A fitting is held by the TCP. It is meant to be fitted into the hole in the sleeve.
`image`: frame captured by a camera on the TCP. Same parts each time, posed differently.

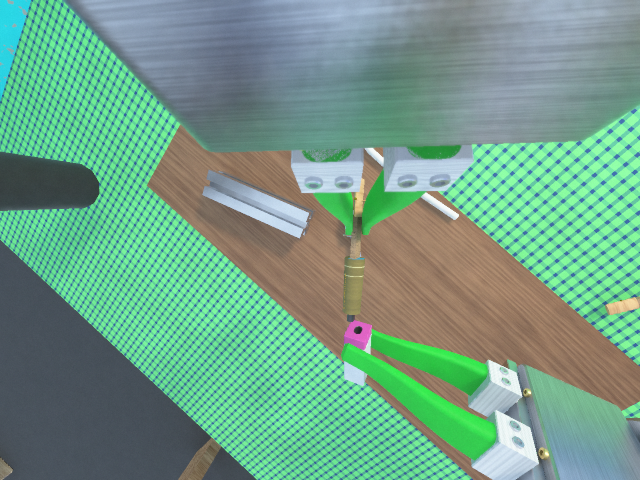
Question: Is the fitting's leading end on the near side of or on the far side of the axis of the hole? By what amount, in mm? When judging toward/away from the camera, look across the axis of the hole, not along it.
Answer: 3.1 mm to the near side
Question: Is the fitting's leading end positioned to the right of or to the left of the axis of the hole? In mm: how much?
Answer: 4.8 mm left
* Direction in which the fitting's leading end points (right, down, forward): [-0.05, 0.99, 0.09]

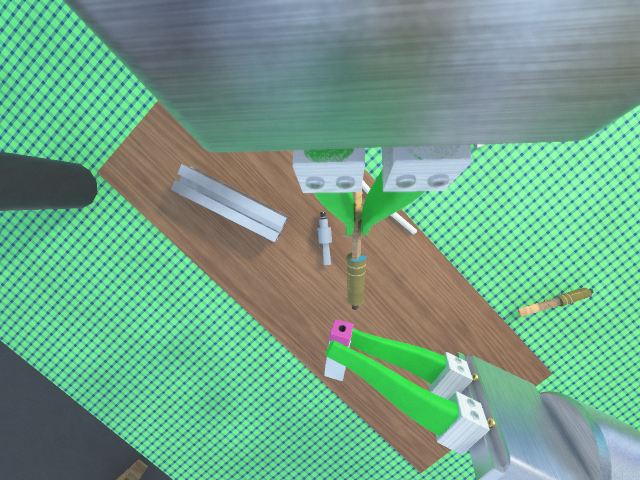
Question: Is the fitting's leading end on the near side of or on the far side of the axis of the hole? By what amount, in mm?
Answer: 5.4 mm to the far side
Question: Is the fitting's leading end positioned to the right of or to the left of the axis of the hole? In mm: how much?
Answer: 6.5 mm right
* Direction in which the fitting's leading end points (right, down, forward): [0.03, 0.92, 0.39]

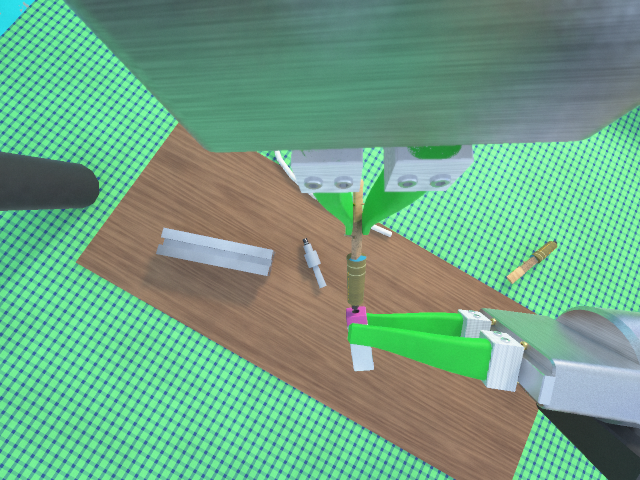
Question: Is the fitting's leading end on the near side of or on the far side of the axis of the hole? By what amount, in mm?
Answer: 3.8 mm to the near side
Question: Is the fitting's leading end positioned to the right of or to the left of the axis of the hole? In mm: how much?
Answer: 0.1 mm right
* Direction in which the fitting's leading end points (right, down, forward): [0.03, 0.92, 0.39]

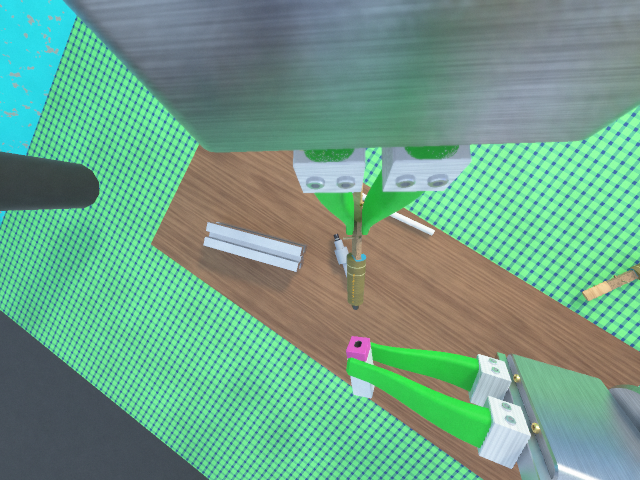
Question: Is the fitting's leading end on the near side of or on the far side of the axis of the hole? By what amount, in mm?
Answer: 2.8 mm to the far side
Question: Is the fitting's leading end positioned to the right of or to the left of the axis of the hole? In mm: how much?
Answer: 2.0 mm right
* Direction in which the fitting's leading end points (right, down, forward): [0.03, 0.92, 0.39]

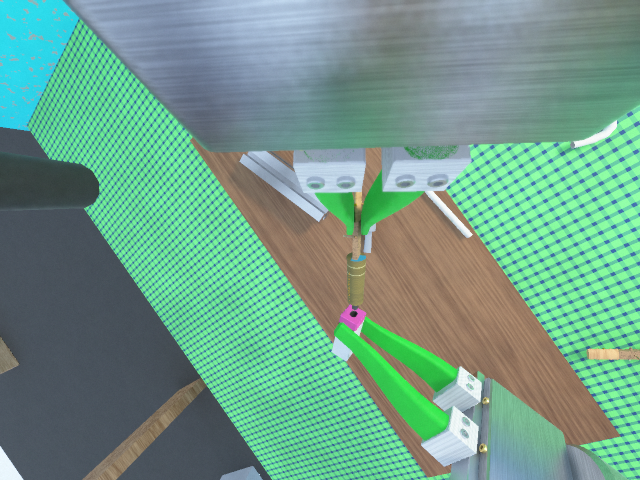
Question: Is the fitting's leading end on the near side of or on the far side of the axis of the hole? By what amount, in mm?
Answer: 6.1 mm to the near side
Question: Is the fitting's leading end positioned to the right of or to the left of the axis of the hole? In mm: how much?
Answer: 0.3 mm left
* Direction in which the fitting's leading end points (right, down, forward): [0.03, 0.92, 0.39]

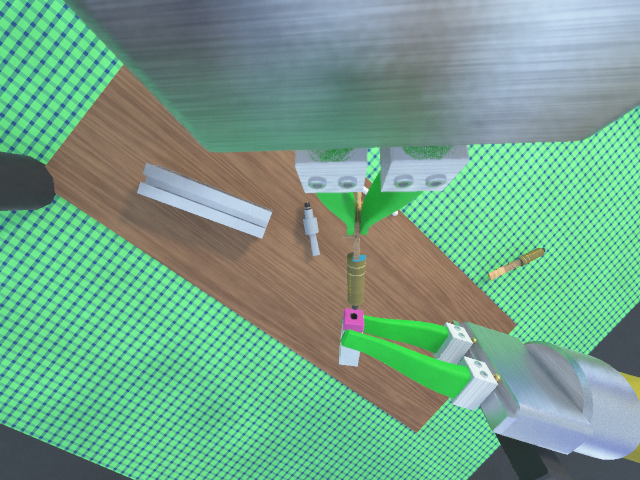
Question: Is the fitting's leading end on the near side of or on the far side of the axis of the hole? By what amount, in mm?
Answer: 1.4 mm to the near side
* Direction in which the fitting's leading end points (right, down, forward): [0.03, 0.92, 0.39]
